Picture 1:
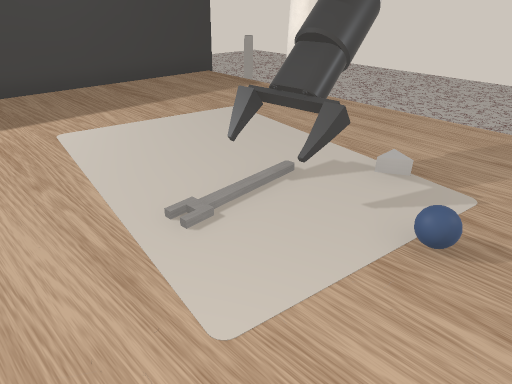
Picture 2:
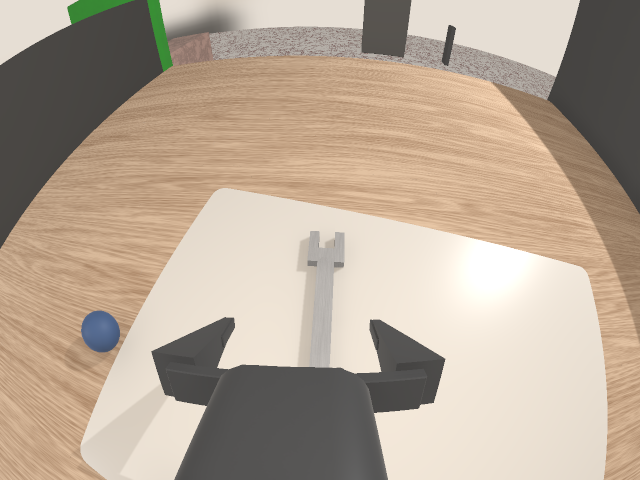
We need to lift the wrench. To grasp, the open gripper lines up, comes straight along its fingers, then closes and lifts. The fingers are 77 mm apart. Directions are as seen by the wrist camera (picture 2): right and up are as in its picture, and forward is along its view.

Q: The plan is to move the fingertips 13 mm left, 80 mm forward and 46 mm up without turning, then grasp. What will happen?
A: A finger hits the wrench on the way in.

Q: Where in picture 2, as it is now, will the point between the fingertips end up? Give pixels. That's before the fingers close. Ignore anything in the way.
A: [291, 241]

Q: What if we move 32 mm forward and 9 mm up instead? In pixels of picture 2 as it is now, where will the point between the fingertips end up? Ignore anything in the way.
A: [304, 298]

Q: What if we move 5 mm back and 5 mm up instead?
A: [301, 318]

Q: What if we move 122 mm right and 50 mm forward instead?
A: [461, 299]
